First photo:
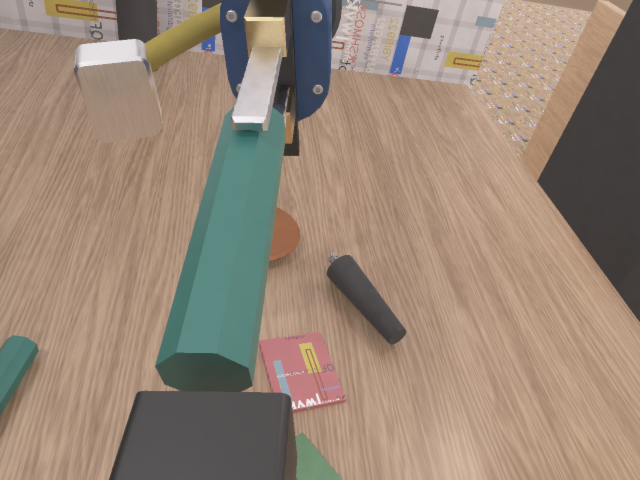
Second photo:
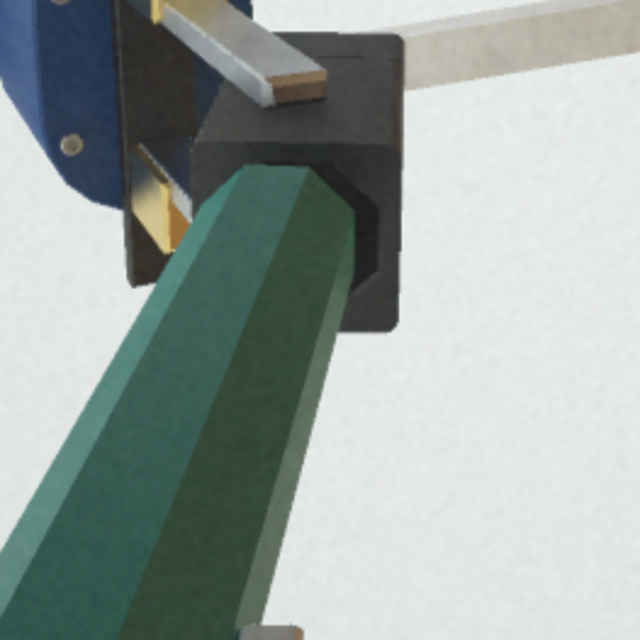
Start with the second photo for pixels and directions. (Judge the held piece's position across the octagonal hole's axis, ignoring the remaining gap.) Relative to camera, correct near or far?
Far
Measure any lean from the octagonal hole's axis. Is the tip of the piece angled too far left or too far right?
Too far right
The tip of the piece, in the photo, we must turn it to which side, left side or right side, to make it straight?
left
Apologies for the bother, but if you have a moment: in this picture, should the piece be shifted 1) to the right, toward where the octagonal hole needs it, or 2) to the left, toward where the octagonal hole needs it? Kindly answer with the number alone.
1
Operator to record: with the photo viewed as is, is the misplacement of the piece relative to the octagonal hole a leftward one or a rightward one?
Leftward
